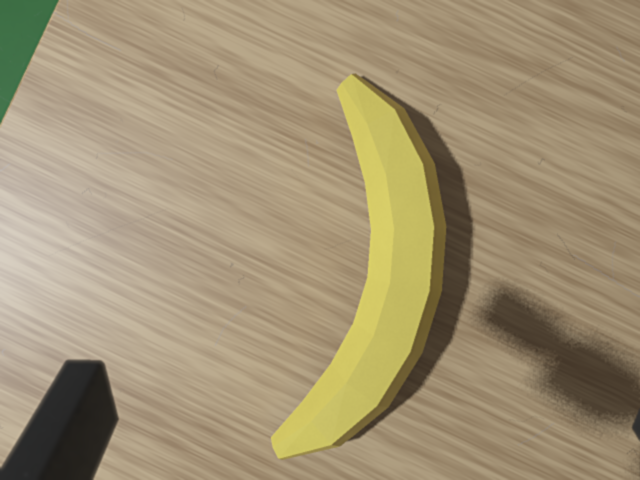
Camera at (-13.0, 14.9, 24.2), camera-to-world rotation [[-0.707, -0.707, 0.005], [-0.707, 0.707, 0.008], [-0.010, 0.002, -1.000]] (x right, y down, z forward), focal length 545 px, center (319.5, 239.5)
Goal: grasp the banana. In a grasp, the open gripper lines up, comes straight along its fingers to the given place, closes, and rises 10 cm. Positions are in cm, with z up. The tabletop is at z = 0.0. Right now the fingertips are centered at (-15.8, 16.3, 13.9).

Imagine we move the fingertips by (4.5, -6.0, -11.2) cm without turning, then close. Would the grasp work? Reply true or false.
false
